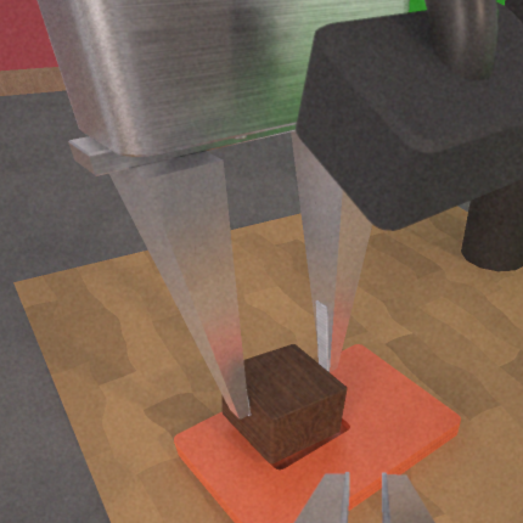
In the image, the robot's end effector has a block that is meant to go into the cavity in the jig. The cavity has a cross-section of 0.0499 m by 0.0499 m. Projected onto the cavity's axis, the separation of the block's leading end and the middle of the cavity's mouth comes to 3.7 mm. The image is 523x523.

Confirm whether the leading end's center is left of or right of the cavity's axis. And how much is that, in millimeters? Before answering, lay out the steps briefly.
Leading end at [281, 422], cavity at [289, 422]
Gap along the axis ≈ 3.7 mm
Pushed straight in, it lands at [282, 427]
Its miss has a component of 7.8 px left
Scale that way ≈ 1.84 px/mm
Offset = 7.8 / 1.84 = 4.2 mm
Final answer: left, 4.2 mm
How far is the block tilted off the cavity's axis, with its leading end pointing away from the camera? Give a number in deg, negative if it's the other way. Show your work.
Leading end at [281, 422]
30 mm back along its center line: [284, 378]
If it were straight, that would be at [277, 380]
The difference has a component of 2.2 px farther from the camera
At about 1.31 px/mm, that's 2.2 / 1.31 = 1.7 mm
Its tail end leans asin(1.7 / 30) = 3° that way, so its leading end points closer to the camera
Final answer: -3
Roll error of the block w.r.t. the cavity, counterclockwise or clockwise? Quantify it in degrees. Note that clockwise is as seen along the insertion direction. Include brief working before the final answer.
Across its leading end, its midline runs from [245, 438] to [314, 408]
Matched to the cavity, that would run from [245, 438] to [314, 408]
So it's rolled about 0°
Final answer: 0°
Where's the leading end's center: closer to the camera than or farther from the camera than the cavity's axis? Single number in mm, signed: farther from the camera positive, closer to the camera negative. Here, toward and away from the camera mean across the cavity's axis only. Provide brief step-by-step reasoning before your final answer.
Leading end at [281, 422], cavity at [289, 422]
Gap along the axis ≈ 3.7 mm
Pushed straight in, it lands at [282, 427]
Its miss has a component of 3.9 px closer to the camera
Scale that way ≈ 1.3 px/mm
Offset = 3.9 / 1.3 = 3.0 mm
Final answer: -3.0
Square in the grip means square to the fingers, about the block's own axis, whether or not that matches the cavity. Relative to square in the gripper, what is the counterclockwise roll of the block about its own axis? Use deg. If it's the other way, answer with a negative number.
0
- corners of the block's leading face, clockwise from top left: [222, 413], [290, 387], [339, 431], [270, 464]
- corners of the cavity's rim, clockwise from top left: [226, 418], [298, 380], [353, 427], [278, 472]
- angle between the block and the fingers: 8°
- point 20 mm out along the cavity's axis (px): [287, 396]
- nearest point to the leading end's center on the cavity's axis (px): [289, 418]
